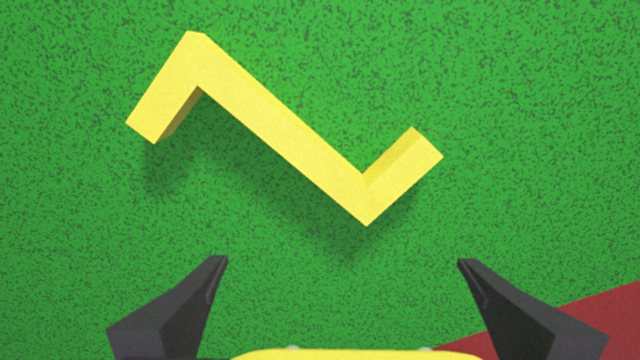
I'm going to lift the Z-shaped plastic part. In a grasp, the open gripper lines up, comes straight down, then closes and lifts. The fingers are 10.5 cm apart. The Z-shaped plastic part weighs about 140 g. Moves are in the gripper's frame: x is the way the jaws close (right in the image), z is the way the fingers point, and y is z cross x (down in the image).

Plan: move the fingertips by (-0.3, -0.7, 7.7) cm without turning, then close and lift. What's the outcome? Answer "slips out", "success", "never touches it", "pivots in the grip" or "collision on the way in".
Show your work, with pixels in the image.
Open fingertips: (254, 181) and (409, 183)
Their height above the table: 3.3 cm
Way in: clear.
Between the pads: nothing. They close 0.5 cm short of it.
Answer: never touches it
